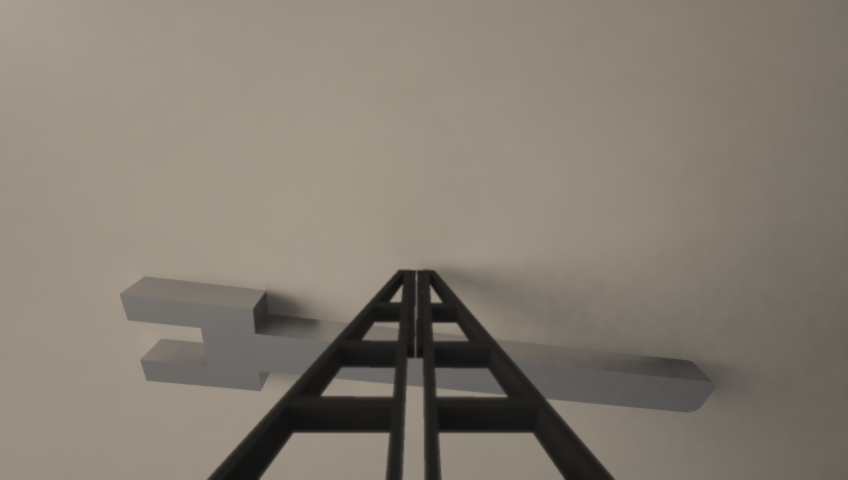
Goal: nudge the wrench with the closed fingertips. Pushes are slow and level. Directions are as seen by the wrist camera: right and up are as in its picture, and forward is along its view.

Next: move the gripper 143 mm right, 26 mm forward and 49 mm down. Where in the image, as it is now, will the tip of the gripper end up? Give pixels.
(760, 385)

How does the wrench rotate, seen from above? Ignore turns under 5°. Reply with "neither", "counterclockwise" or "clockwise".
neither
